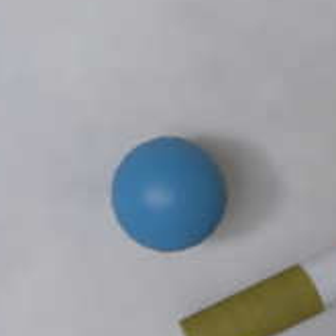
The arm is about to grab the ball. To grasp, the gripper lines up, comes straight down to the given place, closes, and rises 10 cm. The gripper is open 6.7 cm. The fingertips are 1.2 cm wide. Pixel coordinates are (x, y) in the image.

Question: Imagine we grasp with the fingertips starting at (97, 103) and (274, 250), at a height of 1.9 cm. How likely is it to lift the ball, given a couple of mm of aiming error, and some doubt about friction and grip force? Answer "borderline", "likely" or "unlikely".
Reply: likely
